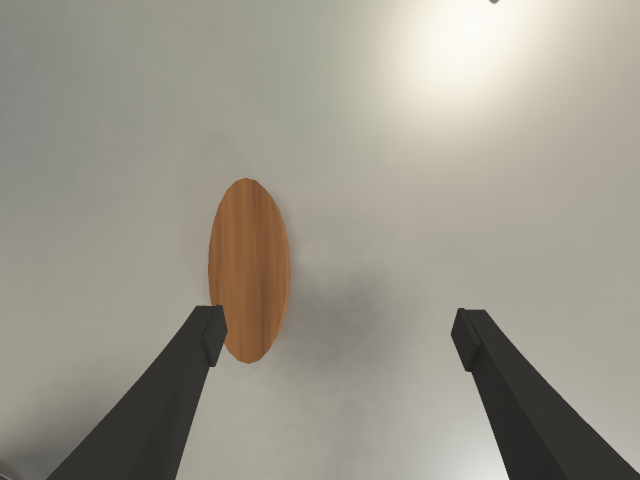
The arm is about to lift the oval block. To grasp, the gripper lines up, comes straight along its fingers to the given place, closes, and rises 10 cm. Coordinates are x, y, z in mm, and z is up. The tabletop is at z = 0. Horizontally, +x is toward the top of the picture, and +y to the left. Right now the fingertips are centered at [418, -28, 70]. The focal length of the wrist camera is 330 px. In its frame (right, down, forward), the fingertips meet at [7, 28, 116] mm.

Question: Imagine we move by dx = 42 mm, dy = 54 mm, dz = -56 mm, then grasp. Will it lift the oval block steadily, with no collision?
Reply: Yes.

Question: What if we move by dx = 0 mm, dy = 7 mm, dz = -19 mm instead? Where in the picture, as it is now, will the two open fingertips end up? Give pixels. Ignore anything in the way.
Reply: [223, 309] and [419, 312]

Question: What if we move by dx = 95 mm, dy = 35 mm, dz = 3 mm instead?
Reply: [132, 54] and [352, 53]

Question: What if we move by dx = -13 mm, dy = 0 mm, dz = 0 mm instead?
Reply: [224, 354] and [454, 358]

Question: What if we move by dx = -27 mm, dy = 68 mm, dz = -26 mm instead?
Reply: [87, 369] and [271, 372]

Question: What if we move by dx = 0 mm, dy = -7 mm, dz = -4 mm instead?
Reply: [246, 315] and [468, 319]

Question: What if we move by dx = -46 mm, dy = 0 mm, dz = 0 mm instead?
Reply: [223, 450] and [456, 456]

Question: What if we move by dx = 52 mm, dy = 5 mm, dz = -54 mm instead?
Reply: [249, 199] and [402, 200]
